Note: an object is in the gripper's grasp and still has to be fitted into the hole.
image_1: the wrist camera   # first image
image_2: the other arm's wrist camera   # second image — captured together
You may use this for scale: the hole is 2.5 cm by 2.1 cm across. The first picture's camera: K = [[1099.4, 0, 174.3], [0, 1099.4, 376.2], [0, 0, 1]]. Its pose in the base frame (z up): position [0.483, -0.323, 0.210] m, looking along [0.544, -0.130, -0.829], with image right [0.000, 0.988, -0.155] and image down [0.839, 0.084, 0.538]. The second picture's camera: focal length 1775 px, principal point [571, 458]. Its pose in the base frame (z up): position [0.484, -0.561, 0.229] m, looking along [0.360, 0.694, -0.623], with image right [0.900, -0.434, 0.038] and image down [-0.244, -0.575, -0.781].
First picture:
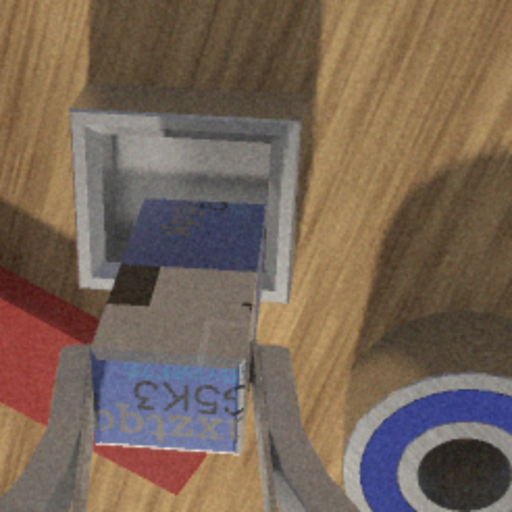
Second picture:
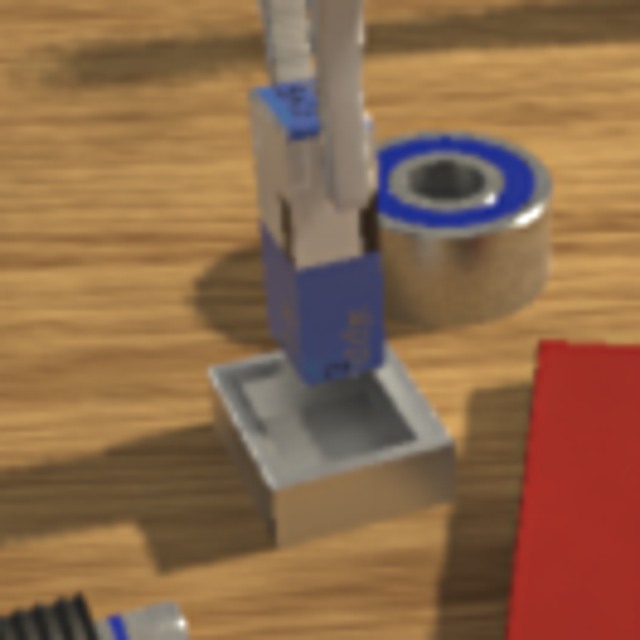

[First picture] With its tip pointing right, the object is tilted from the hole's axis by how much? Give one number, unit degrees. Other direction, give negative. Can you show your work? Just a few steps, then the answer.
Tip at [204, 240]
30 mm back along its center line: [179, 348]
If it were straight, that would be at [172, 347]
The difference has a component of 7.5 px right
At about 8.18 px/mm, that's 7.5 / 8.18 = 0.9 mm
Its tail end leans asin(0.9 / 30) = 2° that way, so its tip points left
So: -2
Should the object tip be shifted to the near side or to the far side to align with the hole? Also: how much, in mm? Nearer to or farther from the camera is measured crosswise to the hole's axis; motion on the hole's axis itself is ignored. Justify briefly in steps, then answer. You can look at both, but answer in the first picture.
The first picture: tip at [204, 240], hole at [182, 210]
The second picture: tip at [326, 352], hole at [328, 402]
Let g be the gap along the axis, d the offset away from the first picture's camera, and s the offset to the right in the first picture
s ≈ 4.5 mm
In the first picture it looks 3.0 mm out along the axis: 0.43 g + 0.9 d - 0.03 s = 3.0
In the second picture it looks 7.9 mm out along the axis: 0.8 g + 0.01 d + 0.6 s = 7.9
Solving: g = 6.5 mm, d = 0.4 mm
So: 0.4 mm to the near side
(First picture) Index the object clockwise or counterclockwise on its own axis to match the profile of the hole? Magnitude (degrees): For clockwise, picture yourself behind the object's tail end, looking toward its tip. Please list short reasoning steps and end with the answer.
Across its tip, its midline runs from [152, 237] to [258, 243]
Matched to the hole, that would run from [152, 237] to [258, 243]
So it's rolled about 0°
So: 0°
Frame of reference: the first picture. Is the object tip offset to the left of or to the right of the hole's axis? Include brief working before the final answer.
Tip at [204, 240], hole at [182, 210]
Gap along the axis ≈ 6.5 mm
Pushed straight in, it lands at [210, 221]
Its miss has a component of 30.2 px right
Scale that way ≈ 6.69 px/mm
Offset = 30.2 / 6.69 = 4.5 mm
So: right
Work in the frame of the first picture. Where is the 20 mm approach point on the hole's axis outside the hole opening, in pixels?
[160, 271]
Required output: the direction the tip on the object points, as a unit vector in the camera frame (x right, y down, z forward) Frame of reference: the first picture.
[0.12, -0.54, 0.83]
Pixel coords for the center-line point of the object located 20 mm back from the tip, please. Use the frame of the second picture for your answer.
[319, 241]
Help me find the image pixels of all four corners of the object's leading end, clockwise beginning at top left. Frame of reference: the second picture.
[276, 335], [344, 320], [378, 369], [308, 386]
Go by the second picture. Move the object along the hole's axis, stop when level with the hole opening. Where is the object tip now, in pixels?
[328, 385]
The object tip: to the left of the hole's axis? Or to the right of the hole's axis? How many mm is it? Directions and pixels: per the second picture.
0.2 mm right
